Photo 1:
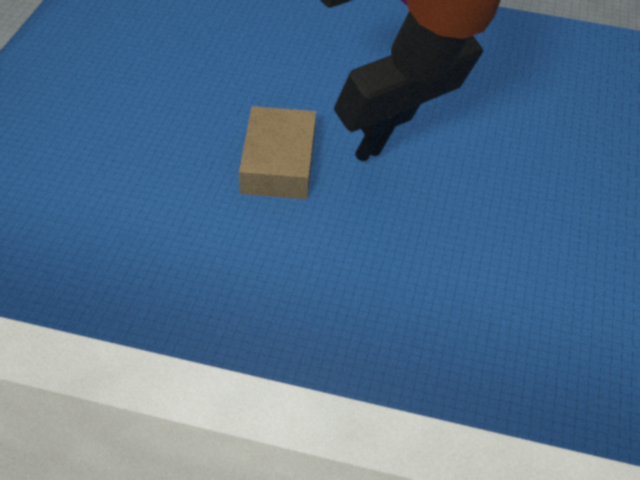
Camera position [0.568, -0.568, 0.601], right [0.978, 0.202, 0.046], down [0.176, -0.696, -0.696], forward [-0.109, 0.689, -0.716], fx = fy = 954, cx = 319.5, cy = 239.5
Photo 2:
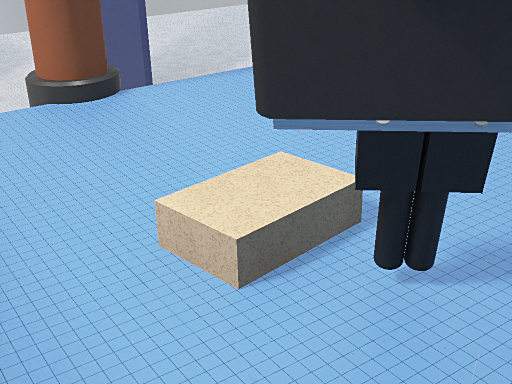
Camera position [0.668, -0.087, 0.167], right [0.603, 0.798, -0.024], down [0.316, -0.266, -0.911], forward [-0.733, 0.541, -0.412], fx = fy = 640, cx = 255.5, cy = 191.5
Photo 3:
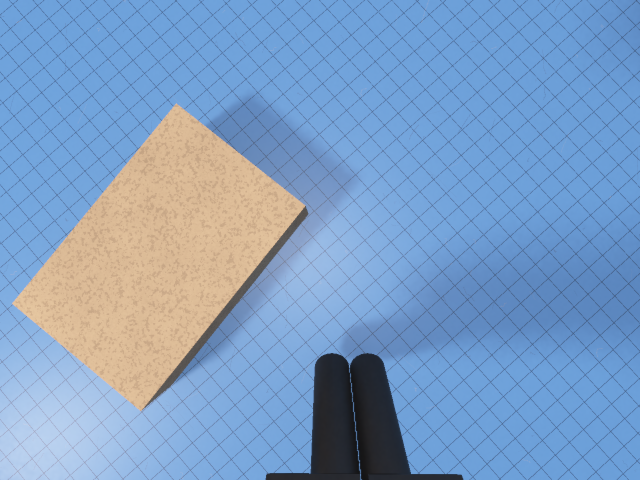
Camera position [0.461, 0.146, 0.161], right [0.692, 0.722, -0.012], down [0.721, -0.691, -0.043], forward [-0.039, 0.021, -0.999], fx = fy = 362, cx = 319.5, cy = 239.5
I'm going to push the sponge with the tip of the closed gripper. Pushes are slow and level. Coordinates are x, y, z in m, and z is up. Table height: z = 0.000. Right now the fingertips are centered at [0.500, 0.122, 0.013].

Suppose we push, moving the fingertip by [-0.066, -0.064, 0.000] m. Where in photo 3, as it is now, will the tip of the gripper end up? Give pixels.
[121, 357]

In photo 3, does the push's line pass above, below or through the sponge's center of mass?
Below it

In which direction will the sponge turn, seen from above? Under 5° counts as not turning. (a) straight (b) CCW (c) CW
c
